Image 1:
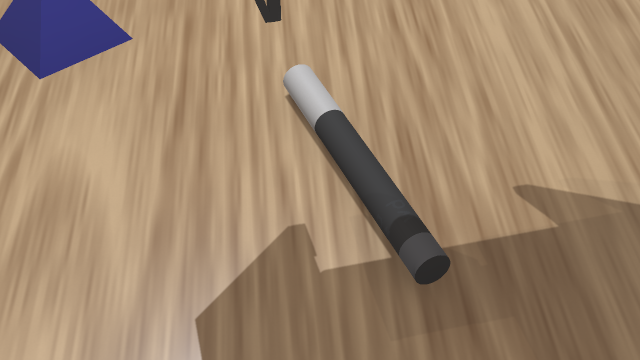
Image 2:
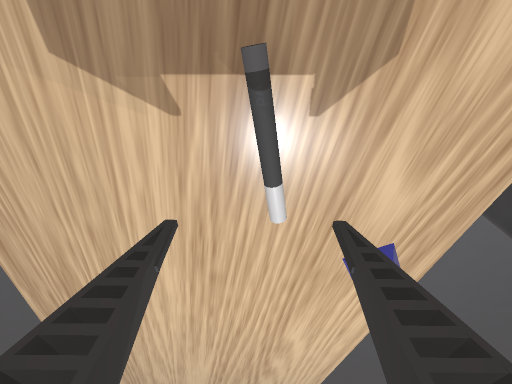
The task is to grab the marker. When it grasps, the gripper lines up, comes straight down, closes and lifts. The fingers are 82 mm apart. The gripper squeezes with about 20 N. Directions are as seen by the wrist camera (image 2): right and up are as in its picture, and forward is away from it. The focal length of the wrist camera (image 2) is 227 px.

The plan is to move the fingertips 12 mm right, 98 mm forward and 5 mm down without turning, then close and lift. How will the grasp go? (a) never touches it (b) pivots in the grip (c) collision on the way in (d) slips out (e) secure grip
e

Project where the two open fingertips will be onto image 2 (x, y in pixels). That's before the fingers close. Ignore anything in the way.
(225, 213) and (310, 214)

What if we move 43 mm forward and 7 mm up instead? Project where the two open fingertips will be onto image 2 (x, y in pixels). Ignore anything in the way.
(198, 204) and (312, 204)

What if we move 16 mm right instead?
(208, 222) and (363, 223)

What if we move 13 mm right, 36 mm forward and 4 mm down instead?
(214, 221) and (333, 222)

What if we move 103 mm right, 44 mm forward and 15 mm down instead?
(341, 234) and (454, 235)

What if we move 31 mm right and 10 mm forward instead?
(238, 220) and (381, 220)

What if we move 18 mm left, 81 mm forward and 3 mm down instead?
(189, 213) and (282, 214)

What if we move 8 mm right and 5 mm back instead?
(190, 223) and (352, 224)

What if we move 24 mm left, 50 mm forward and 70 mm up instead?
(168, 120) and (277, 120)
